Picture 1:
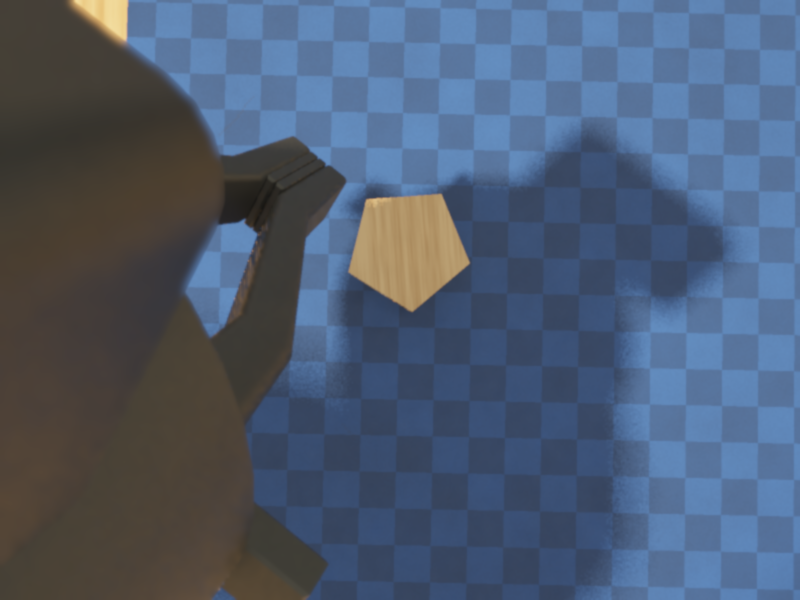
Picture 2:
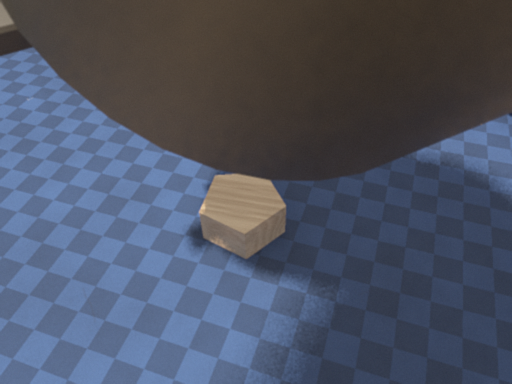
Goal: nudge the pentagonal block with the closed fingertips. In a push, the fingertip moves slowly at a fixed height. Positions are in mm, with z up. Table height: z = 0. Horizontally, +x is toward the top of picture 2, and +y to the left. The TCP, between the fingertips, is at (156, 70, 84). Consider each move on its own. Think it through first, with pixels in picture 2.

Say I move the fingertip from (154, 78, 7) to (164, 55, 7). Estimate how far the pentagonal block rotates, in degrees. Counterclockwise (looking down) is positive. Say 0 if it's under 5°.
Center of mass: (242, 212)
Path: (190, 253) to (241, 236)
Looking along the push, its line passes 12 mm right of the center of mass.
Pushing on the right turns it counterclockwise.
Answer: 21

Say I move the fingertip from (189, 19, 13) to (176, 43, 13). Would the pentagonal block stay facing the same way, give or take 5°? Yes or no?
Center of mass: (242, 212)
Path: (312, 188) to (265, 207)
Looking along the push, its line passes 6 mm left of the center of mass.
Pushing on the left turns it clockwise.
Answer: No

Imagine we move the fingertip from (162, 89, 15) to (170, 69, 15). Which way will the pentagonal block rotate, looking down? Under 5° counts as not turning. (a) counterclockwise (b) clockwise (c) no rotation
Center of mass: (242, 212)
Path: (166, 229) to (210, 215)
The line of the push goes through the center of mass.
That leaves almost no lever to turn it.
Answer: c
